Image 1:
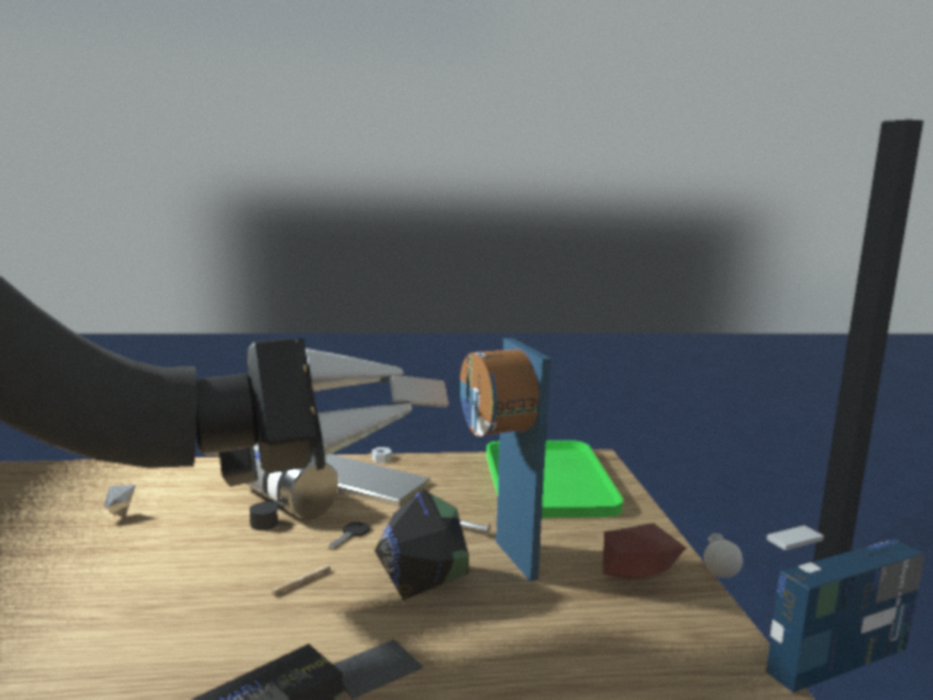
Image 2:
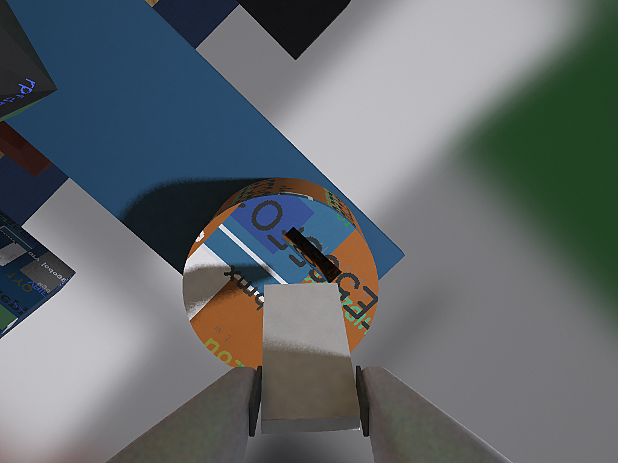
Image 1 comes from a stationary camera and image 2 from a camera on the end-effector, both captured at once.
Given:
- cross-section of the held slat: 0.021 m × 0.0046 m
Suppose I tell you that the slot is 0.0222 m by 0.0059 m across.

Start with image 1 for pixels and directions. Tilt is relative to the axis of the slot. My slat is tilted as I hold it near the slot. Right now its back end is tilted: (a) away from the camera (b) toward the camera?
b

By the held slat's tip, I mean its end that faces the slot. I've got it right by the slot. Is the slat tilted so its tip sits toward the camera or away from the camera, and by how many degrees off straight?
Tip away from the camera, 14°

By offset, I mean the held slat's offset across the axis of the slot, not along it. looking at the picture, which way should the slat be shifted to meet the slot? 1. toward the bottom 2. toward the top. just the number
2

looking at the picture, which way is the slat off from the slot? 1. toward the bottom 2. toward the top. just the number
1

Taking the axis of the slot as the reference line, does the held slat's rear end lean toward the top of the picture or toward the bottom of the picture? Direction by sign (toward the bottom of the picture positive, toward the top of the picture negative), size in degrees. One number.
-10

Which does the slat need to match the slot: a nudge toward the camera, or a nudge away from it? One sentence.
It needs a nudge away from the camera.

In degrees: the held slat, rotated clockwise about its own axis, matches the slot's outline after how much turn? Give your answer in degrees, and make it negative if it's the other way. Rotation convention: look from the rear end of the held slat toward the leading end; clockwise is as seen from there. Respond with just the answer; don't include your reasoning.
44
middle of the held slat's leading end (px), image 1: [444, 394]
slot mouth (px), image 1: [467, 389]
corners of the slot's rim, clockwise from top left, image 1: [466, 375], [469, 377], [468, 404], [466, 402]
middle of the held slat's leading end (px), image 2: [300, 289]
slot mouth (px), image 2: [311, 255]
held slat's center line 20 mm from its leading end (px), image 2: [304, 337]
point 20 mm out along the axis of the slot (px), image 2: [312, 275]
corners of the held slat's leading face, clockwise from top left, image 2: [264, 284], [337, 282], [336, 294], [264, 296]
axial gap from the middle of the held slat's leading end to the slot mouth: 21.6 mm
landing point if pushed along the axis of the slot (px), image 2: [301, 266]
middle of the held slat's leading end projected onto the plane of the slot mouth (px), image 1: [470, 391]

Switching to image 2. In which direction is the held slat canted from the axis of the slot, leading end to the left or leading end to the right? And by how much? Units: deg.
3 degrees left
